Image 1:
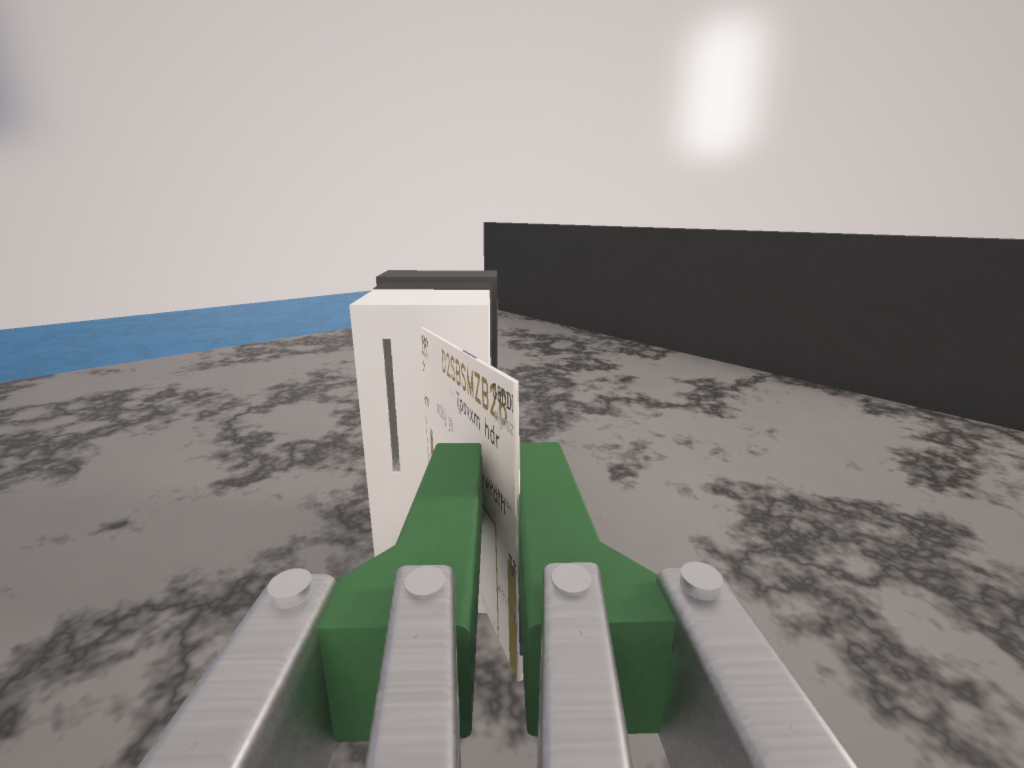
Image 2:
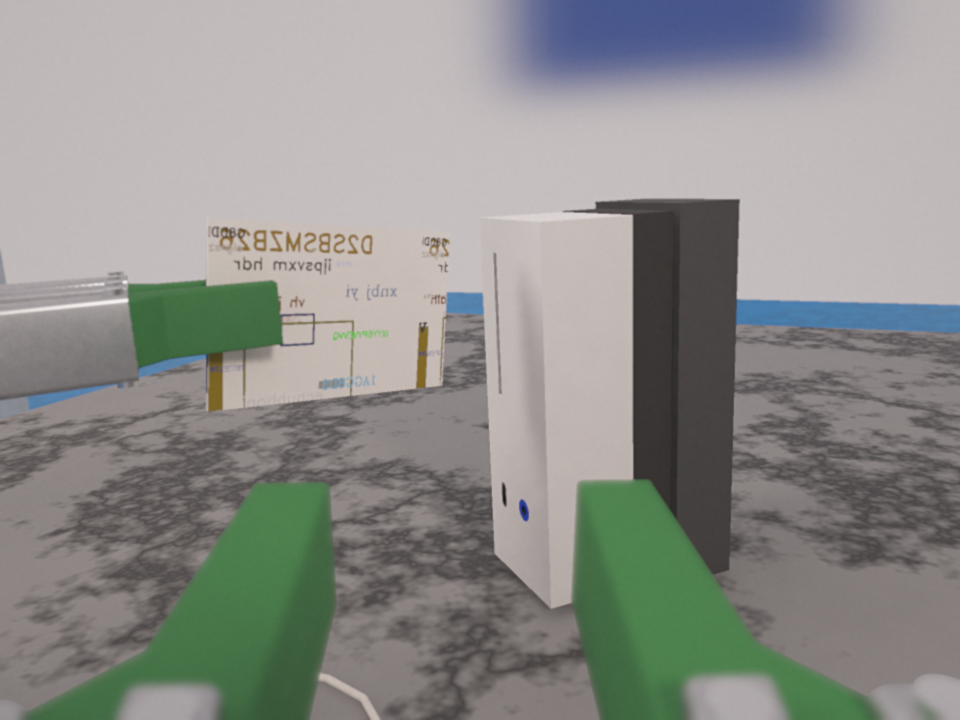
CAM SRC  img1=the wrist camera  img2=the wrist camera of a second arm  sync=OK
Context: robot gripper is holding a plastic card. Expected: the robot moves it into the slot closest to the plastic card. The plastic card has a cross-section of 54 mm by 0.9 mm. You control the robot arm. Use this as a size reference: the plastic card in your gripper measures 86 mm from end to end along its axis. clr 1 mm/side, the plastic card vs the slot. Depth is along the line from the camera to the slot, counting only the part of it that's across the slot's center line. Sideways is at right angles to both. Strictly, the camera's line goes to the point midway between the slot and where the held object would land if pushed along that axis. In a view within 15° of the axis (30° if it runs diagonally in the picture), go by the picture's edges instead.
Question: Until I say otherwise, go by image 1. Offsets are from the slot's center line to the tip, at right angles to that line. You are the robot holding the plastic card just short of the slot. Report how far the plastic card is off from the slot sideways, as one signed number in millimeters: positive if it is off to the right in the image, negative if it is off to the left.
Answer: +11.2 mm
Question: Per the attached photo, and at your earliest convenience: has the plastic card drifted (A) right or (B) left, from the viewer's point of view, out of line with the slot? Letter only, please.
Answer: A
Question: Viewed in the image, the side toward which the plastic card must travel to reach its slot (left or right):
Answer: Left
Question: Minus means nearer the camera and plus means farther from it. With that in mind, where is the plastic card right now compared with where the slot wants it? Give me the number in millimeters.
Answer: -18.1 mm
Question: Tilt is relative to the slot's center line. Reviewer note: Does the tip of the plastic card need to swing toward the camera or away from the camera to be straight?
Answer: The tip needs to swing 15° toward the camera.
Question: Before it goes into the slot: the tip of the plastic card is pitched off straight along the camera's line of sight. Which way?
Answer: Away from the lens
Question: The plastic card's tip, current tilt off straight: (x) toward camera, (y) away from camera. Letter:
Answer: y
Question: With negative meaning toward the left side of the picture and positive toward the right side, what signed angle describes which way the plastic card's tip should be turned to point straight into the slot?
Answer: +13°
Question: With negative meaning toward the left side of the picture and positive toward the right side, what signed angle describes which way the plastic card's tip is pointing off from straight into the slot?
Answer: -13°
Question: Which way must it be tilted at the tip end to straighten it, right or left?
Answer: right
